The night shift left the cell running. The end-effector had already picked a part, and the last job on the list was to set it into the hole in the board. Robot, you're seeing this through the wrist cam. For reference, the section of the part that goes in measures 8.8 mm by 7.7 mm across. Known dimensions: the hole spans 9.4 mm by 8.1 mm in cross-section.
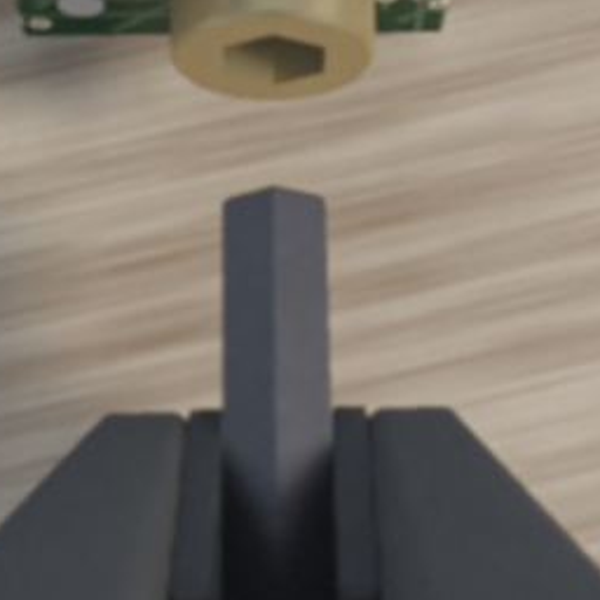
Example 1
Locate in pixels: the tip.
[274, 206]

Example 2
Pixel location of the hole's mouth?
[272, 60]

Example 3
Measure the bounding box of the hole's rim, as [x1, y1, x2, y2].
[220, 35, 326, 84]

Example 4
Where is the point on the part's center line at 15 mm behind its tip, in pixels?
[277, 403]

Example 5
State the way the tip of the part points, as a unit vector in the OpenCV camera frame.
[-0.02, -0.85, 0.53]

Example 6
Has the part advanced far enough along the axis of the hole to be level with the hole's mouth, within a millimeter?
no

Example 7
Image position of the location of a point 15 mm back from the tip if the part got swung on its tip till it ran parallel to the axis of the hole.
[276, 406]

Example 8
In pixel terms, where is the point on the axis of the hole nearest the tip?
[274, 206]

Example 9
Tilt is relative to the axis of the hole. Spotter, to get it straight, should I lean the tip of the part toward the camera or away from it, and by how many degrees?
Toward the camera, 3°
